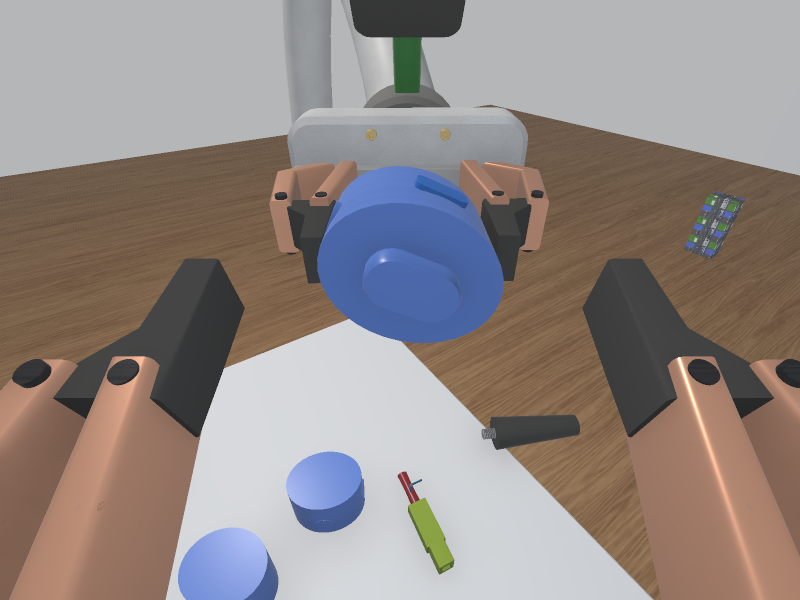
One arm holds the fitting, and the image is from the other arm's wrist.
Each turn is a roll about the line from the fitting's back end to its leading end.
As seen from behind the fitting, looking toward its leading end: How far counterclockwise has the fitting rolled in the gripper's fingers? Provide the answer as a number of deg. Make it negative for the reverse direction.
+24
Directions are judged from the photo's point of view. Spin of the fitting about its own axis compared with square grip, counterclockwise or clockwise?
Clockwise
